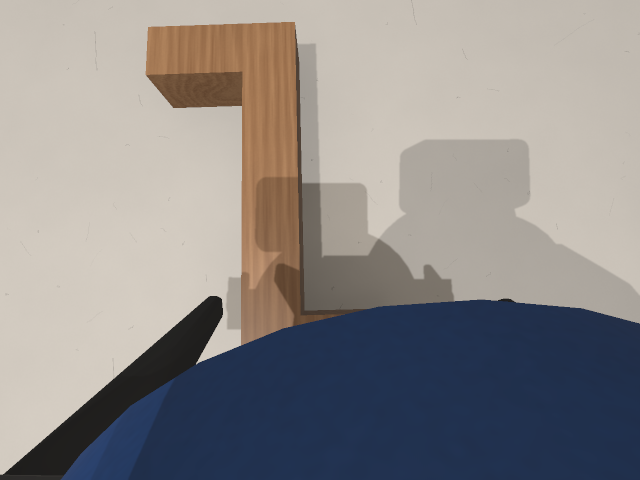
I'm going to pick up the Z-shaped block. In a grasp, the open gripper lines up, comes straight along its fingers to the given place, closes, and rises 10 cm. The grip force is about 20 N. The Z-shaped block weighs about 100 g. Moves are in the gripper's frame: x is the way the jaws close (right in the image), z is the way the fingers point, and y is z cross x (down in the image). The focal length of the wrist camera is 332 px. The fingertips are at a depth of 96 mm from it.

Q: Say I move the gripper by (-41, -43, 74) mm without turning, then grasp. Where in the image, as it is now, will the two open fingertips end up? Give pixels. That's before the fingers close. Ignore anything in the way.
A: (173, 147) and (342, 148)

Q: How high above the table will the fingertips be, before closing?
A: 21 mm

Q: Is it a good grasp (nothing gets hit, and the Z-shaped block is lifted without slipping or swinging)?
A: Yes

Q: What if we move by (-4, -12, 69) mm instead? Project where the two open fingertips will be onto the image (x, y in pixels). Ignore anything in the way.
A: (253, 213) and (418, 214)

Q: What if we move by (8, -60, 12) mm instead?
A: (245, 87) and (537, 88)
